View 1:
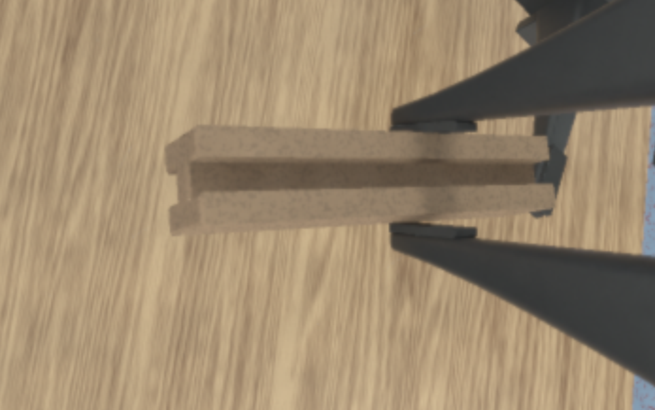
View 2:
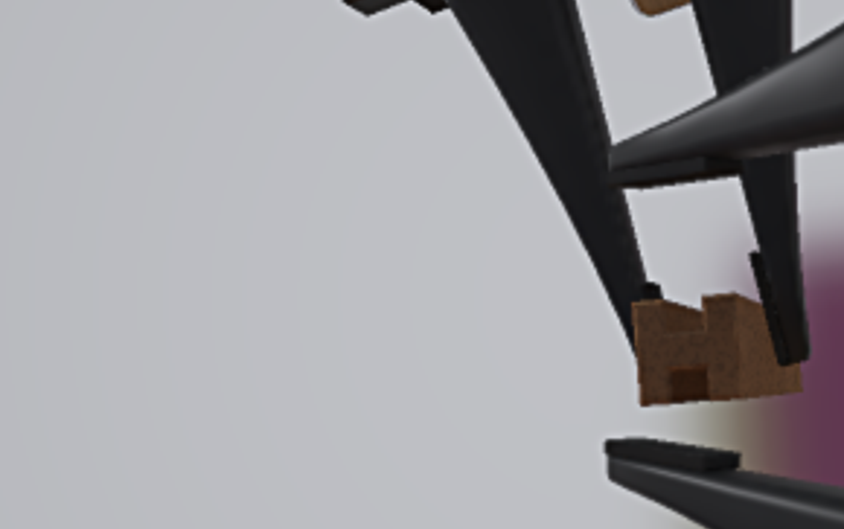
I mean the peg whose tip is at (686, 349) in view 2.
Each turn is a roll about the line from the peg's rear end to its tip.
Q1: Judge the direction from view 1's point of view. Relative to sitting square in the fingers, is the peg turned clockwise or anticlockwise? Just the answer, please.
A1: anticlockwise
